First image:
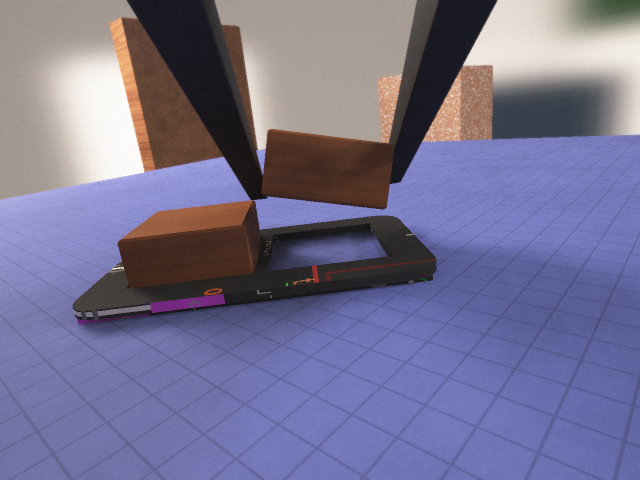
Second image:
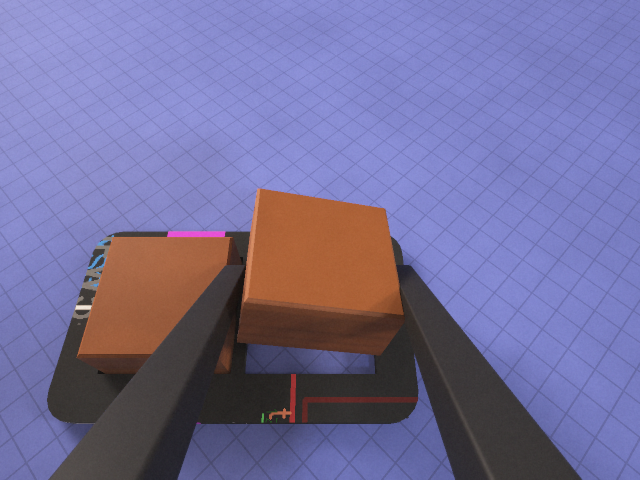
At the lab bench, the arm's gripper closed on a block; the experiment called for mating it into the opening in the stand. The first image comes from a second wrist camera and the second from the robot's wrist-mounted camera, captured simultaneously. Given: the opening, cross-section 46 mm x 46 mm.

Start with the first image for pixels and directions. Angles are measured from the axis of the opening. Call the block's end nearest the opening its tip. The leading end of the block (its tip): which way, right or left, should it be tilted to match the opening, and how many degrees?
Right, 13°
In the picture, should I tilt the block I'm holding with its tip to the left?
No
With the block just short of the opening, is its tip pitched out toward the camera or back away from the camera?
Out toward the camera
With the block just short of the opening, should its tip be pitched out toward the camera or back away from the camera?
Back away from the camera
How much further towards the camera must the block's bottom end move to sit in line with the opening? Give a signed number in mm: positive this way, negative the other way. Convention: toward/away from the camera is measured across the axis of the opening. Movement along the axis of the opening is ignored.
0.3
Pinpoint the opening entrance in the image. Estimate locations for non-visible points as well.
(325, 244)
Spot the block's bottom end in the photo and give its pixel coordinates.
(320, 202)
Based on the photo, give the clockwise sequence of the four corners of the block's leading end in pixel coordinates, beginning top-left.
(263, 196), (270, 196), (363, 206), (383, 209)
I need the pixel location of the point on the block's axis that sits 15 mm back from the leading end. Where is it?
(324, 164)
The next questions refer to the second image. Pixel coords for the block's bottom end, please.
(309, 290)
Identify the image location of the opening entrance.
(310, 311)
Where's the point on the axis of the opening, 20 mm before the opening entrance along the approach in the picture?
(309, 288)
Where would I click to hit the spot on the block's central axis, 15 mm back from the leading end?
(319, 263)
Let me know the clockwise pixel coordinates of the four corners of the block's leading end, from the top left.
(252, 235), (363, 251), (376, 354), (239, 341)
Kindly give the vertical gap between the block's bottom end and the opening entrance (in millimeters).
17.8
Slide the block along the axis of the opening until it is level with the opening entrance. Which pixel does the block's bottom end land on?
(310, 310)
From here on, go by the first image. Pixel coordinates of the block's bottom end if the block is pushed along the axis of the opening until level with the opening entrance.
(325, 243)
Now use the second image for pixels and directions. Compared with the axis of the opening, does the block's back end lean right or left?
right
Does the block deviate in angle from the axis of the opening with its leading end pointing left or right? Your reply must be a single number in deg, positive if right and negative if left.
-14
